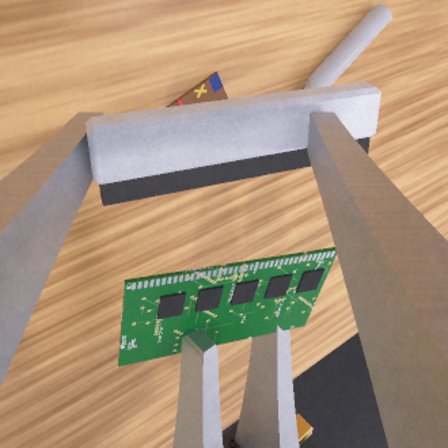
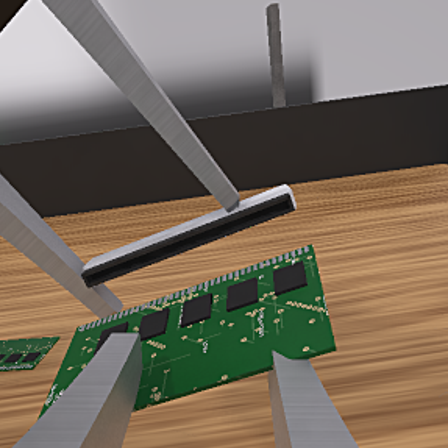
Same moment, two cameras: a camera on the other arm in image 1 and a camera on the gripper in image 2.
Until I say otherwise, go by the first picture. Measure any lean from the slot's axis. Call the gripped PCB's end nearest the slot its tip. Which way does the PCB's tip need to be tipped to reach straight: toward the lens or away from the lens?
Away from the lens, by 10°.

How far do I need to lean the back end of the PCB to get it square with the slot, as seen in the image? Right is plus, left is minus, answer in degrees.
10°

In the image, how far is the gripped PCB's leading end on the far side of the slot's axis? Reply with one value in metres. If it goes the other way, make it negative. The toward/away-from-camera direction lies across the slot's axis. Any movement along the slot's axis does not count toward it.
0.0080

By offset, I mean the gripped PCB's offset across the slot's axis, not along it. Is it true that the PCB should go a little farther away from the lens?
No

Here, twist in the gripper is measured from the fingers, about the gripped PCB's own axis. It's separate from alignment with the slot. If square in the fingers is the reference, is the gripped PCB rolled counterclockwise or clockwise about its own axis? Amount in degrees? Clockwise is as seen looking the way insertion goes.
counterclockwise, 22 degrees

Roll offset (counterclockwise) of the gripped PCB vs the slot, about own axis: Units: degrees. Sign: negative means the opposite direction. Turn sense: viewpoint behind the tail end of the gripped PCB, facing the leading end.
1
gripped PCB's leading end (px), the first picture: (240, 263)
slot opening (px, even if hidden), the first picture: (244, 174)
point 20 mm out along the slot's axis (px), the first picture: (244, 228)
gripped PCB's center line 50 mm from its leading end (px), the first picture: (218, 342)
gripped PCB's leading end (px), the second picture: (189, 289)
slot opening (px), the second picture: (185, 243)
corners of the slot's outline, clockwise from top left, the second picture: (86, 276), (286, 200), (289, 208), (89, 283)
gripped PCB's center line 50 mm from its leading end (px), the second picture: (172, 395)
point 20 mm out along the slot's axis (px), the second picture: (179, 254)
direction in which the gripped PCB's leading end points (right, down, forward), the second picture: [0.02, -0.60, 0.80]
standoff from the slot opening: 0.0405 m
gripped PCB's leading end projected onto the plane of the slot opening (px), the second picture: (197, 260)
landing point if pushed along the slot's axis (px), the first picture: (241, 162)

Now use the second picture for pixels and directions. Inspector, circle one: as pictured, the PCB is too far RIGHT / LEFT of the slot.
Right

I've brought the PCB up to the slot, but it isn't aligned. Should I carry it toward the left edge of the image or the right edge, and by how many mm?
The left edge, 4.7 mm
